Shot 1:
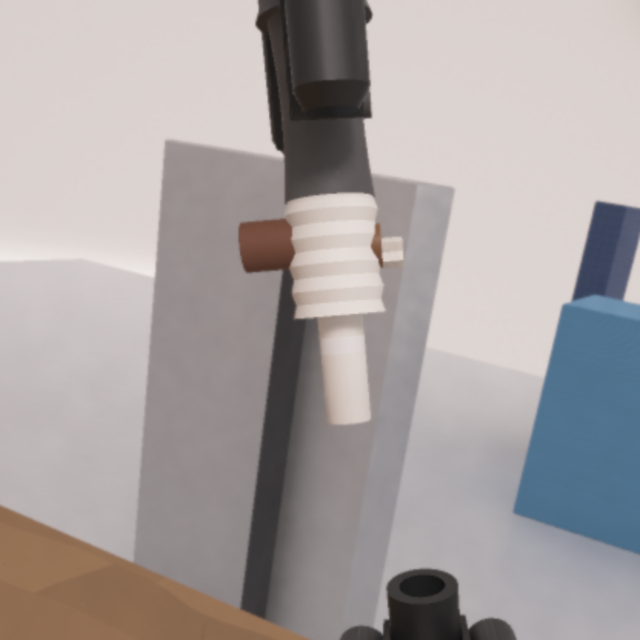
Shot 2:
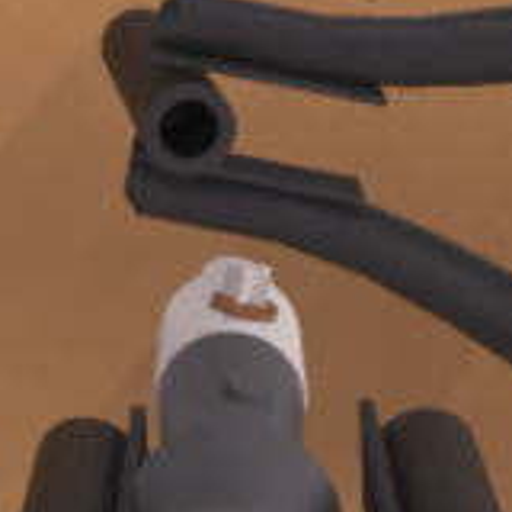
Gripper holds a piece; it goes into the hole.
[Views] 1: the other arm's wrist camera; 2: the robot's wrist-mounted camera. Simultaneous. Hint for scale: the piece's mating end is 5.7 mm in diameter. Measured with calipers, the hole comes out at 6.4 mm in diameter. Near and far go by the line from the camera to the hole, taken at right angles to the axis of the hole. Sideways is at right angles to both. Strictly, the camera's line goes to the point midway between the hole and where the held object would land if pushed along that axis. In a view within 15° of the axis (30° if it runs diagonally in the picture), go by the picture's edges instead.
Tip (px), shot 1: [349, 421]
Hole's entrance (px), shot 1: [422, 585]
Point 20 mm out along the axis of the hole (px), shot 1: [412, 451]
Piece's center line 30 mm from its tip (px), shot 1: [328, 178]
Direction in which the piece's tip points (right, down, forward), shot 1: [0.08, 0.98, 0.17]
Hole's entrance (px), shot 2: [189, 129]
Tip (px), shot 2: [228, 285]
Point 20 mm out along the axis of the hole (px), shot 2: [222, 185]
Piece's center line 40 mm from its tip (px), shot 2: [231, 471]
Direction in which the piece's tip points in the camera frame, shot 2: [0.09, -0.18, 0.98]
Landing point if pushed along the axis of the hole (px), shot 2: [186, 203]
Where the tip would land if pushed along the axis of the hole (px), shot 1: [366, 593]
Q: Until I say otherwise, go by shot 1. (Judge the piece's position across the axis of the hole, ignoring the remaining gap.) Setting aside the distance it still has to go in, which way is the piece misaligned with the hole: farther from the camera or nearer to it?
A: Nearer
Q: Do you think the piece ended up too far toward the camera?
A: Yes
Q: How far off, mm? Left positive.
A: 7.9 mm
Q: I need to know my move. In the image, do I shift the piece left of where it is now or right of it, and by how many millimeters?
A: Right of it, 7.9 mm
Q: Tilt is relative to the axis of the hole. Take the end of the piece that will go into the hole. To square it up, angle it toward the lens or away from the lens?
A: Away from the lens
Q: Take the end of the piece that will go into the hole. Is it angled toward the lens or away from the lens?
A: Toward the lens
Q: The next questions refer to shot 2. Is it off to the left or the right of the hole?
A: left
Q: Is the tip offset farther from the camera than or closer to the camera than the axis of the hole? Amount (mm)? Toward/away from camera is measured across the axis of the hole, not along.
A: Farther, 6.9 mm
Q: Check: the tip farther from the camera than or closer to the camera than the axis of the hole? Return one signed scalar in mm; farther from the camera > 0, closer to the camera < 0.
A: 6.9
